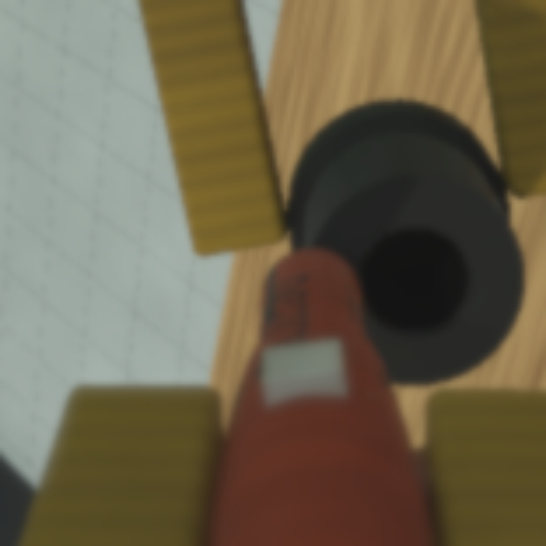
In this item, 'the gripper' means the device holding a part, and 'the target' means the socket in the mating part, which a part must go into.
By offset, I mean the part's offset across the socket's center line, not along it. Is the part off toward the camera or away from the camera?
toward the camera
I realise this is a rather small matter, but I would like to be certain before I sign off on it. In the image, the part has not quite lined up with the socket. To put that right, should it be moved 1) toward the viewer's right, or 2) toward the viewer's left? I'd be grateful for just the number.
1
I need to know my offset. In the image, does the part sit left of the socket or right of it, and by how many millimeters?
Left of it, 8.2 mm
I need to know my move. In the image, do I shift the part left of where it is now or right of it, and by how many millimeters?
Right of it, 8.2 mm
